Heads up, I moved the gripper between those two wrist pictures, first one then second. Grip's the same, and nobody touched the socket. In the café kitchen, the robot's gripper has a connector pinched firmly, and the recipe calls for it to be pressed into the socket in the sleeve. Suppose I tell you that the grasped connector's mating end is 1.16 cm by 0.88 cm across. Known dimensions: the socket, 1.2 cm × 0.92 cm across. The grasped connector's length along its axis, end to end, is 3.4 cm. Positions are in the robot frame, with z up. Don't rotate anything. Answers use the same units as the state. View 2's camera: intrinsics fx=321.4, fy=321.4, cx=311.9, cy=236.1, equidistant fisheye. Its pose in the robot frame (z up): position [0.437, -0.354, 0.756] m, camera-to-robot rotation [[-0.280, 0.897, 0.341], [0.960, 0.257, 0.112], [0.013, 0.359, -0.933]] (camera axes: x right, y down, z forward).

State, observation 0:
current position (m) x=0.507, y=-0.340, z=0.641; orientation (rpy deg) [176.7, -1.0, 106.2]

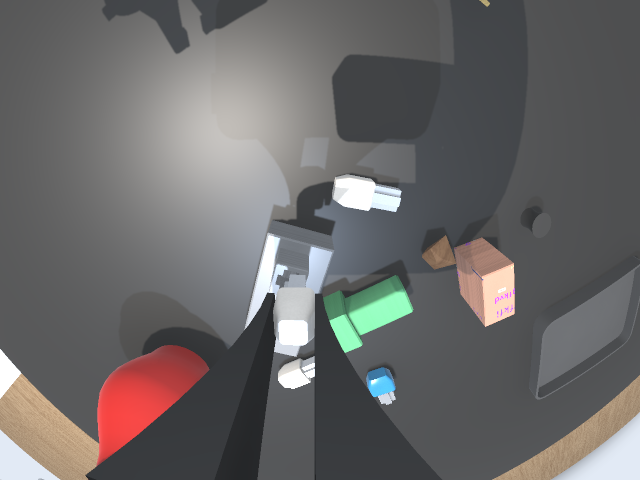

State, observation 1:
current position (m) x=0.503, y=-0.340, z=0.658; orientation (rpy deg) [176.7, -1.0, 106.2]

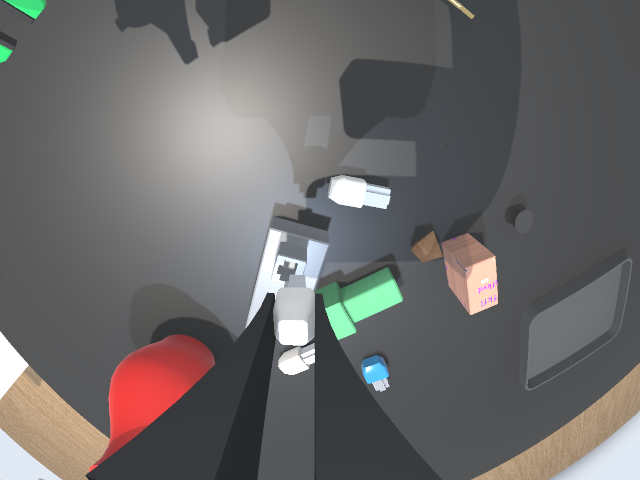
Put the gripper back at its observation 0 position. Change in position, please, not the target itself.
x=0.004, y=0.000, z=-0.017
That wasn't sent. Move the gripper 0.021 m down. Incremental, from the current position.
x=0.000, y=0.000, z=-0.021
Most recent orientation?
[176.7, -1.0, 106.2]
